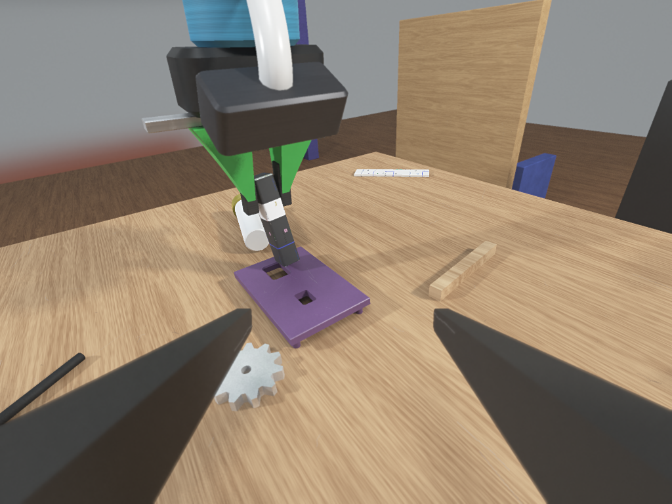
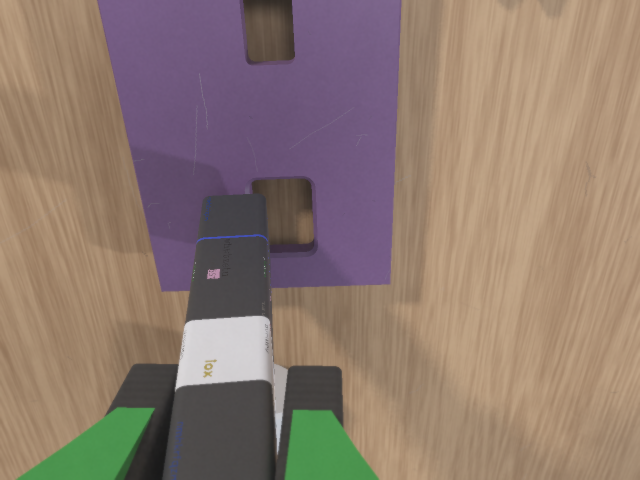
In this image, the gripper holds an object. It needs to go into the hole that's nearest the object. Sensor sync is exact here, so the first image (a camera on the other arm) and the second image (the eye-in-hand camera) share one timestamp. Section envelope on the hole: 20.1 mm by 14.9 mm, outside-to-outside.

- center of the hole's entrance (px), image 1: [276, 270]
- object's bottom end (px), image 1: [287, 260]
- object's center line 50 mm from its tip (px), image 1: [266, 199]
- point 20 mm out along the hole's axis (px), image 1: [272, 247]
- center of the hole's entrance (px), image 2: [282, 219]
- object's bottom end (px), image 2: [237, 228]
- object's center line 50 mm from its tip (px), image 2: [229, 420]
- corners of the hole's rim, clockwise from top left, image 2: [247, 181], [311, 179], [314, 253], [255, 255]
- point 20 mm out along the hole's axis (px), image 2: [276, 260]
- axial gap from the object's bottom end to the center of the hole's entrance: 5 mm
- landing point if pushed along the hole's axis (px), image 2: [240, 218]
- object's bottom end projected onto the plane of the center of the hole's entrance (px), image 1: [288, 265]
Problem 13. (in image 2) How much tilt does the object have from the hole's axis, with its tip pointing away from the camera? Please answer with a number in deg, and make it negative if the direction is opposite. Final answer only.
-9
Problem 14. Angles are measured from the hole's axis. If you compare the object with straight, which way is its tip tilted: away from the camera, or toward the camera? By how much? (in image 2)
Toward the camera, 9 degrees
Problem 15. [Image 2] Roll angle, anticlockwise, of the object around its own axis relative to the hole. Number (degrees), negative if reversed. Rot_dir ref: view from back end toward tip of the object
-2
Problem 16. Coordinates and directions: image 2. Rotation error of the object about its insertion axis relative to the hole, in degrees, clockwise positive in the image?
+2
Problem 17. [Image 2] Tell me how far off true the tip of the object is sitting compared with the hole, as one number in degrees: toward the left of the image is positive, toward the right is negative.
8°
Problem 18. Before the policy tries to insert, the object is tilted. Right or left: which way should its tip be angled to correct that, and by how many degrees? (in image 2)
Right, 8 degrees
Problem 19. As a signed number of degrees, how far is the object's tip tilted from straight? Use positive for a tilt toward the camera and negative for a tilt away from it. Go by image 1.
+8°
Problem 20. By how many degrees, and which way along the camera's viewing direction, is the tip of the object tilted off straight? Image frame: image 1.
8° toward the camera
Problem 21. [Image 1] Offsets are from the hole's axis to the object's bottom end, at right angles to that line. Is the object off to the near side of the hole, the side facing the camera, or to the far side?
far
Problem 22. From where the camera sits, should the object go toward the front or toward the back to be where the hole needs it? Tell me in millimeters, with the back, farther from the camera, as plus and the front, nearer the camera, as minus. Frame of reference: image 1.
-3 mm
